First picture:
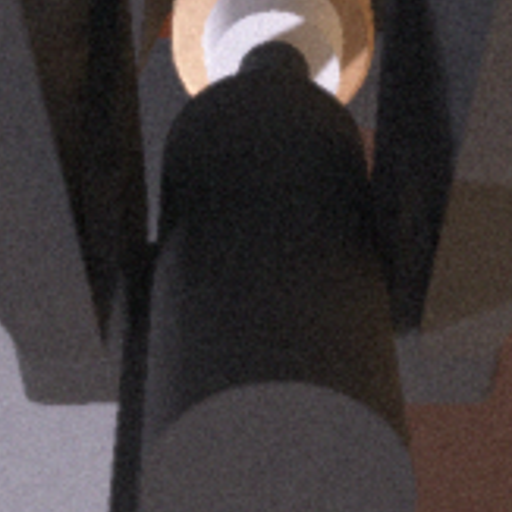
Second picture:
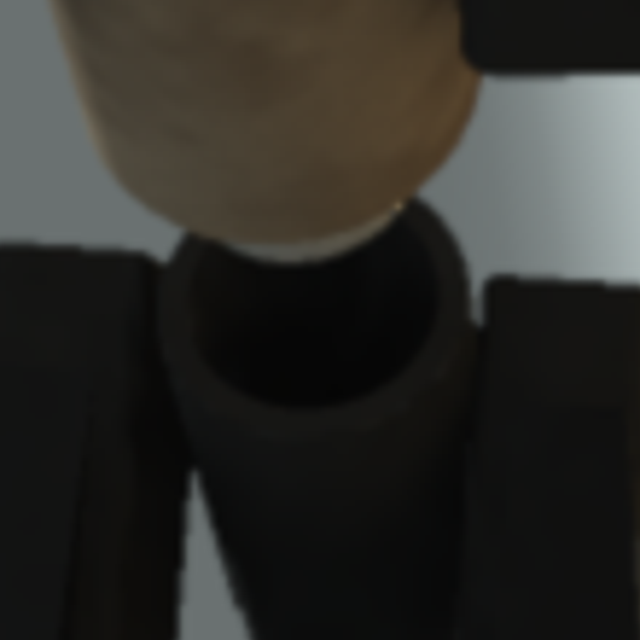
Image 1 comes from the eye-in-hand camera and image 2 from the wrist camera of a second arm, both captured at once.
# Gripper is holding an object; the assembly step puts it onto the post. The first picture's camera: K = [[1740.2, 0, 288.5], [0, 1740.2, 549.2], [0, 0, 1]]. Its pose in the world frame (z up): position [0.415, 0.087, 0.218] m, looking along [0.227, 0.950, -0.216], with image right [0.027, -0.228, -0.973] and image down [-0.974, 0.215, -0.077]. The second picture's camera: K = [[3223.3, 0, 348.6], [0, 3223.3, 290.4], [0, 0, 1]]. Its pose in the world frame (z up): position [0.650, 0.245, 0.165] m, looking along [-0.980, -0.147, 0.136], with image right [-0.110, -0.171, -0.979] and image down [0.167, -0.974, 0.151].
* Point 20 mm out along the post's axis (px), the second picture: (342, 384)
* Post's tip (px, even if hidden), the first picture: (274, 97)
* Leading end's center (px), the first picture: (263, 165)

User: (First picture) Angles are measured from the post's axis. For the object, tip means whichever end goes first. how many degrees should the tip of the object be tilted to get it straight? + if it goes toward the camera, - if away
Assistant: +2°

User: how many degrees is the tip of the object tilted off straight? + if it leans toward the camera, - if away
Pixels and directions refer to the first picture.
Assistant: -2°

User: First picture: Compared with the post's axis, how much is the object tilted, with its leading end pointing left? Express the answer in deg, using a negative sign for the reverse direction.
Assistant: 1
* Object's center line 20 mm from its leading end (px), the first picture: (268, 278)
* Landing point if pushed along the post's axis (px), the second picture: (290, 188)
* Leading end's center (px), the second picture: (312, 297)
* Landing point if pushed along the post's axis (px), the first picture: (263, 107)
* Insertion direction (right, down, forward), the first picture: [-0.02, -0.62, 0.78]
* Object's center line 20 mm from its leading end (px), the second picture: (348, 467)

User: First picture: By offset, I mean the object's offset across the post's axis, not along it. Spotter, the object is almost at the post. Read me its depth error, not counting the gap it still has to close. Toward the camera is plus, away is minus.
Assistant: -1 mm

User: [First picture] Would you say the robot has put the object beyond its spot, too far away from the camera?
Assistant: Yes
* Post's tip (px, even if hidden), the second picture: (307, 205)
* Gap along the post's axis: 0.012 m
